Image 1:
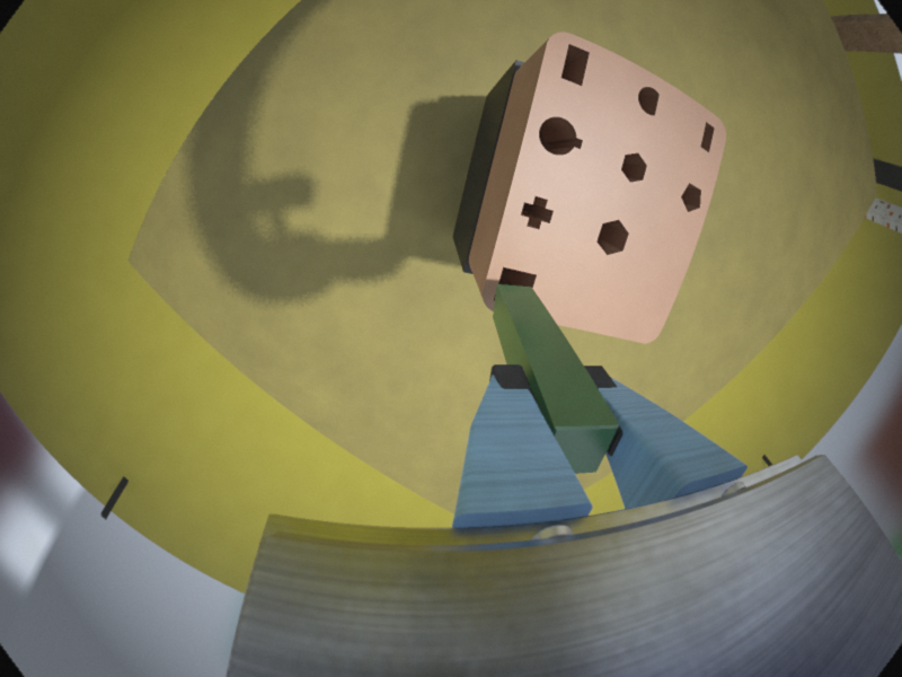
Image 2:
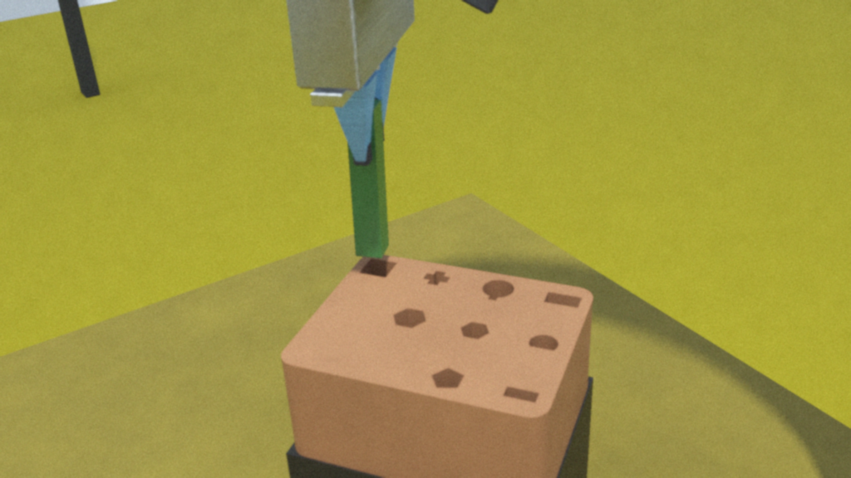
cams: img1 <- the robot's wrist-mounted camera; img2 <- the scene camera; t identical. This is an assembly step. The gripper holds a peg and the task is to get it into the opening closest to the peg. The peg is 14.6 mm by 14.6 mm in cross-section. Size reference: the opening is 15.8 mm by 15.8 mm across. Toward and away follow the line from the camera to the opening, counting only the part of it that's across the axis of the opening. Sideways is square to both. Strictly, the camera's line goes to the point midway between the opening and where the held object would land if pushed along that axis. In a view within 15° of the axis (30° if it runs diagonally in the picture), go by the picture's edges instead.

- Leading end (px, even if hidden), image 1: [511, 301]
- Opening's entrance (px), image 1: [515, 287]
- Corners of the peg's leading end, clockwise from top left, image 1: [497, 285], [530, 287], [525, 317], [493, 315]
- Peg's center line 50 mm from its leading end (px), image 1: [542, 367]
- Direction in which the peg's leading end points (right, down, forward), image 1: [-0.02, -0.47, 0.88]
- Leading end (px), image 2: [372, 251]
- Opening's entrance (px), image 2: [378, 267]
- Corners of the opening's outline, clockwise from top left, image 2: [370, 258], [397, 262], [385, 277], [358, 273]
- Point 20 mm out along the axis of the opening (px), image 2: [375, 235]
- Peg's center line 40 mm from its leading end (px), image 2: [368, 183]
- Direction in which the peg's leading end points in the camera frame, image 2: [0.03, 0.89, 0.46]
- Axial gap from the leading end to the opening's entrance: 8.4 mm
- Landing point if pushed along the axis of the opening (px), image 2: [373, 264]
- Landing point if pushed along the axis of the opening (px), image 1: [507, 294]

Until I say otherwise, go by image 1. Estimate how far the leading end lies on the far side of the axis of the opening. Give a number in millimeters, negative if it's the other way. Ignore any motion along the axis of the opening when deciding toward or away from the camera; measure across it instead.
0.9

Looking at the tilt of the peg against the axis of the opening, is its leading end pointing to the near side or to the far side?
Far side

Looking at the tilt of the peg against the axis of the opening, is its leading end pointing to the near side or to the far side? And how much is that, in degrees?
Far side, 2 degrees

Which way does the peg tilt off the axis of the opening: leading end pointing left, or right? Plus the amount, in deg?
Right, 2 degrees

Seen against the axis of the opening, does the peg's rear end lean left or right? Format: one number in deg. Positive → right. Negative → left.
-2

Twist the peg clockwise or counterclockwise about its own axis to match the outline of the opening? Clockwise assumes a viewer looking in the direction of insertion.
Clockwise

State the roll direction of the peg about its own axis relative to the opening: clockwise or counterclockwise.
Counterclockwise

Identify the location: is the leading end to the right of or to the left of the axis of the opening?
Left

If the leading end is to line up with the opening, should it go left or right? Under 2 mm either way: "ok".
Right
